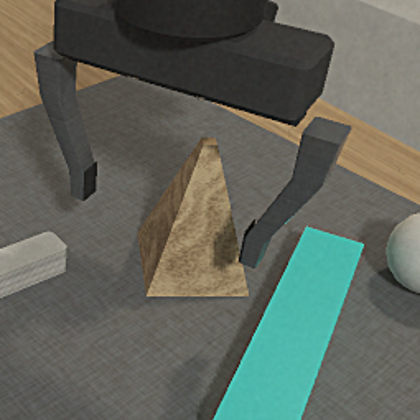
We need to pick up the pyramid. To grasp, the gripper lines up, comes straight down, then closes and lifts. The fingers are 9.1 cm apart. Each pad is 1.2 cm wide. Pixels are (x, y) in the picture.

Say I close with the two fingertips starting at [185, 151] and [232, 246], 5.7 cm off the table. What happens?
It's held firmly, and lifts cleanly.
